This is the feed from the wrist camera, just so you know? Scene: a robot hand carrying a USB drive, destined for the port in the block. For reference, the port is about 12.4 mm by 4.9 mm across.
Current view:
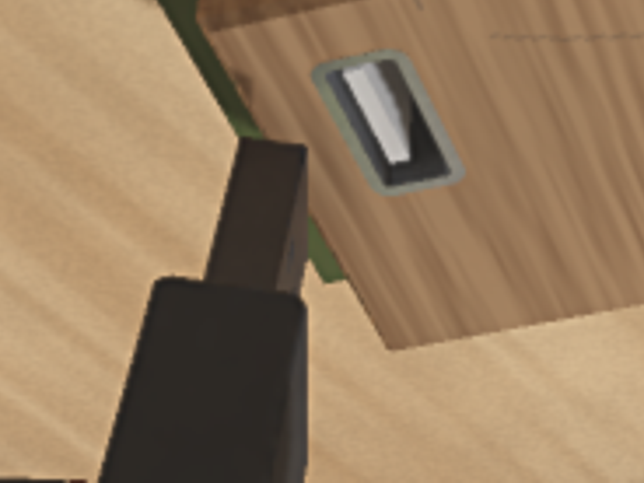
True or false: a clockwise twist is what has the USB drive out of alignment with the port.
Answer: True
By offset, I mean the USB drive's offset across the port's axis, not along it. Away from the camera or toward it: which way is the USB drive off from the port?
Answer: away
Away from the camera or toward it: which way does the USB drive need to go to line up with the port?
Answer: toward
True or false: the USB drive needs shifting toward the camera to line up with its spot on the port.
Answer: True
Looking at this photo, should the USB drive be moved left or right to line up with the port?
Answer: It should be moved right.
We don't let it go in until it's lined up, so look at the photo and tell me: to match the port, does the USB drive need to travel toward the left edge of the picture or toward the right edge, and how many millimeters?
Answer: Toward the right edge, 7.3 mm
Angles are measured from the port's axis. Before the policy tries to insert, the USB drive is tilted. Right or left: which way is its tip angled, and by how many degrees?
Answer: Right, 7 degrees
